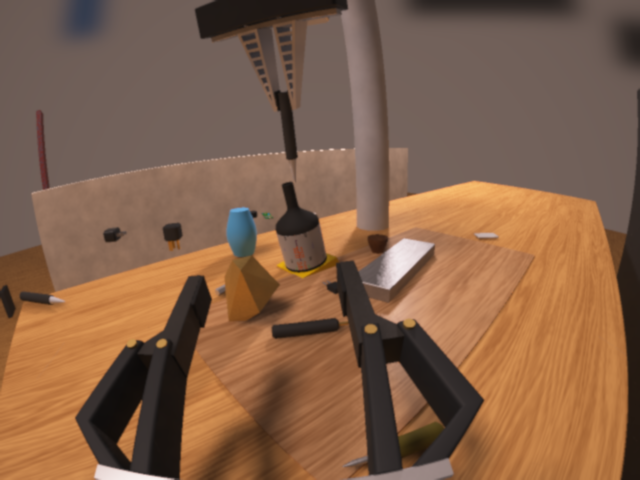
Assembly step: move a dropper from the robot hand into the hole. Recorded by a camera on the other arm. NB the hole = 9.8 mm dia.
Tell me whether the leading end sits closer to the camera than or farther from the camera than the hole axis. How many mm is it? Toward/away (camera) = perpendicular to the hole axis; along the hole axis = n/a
Hard to tell from this view: probably between 8.0 mm closer and 11.0 mm farther. I'd look again from closer, or from another side.

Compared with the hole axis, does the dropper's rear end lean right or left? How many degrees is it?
6° right

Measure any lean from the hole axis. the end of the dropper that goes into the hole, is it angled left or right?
left

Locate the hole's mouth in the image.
(287, 183)

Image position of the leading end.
(295, 182)

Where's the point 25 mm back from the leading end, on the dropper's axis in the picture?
(292, 159)

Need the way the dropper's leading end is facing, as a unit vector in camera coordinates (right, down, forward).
[0.09, 0.89, 0.45]

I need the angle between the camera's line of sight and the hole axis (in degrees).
76

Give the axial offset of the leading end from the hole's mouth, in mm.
0.2

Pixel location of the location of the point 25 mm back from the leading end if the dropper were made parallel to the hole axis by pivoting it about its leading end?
(290, 160)

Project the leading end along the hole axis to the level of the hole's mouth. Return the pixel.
(295, 182)
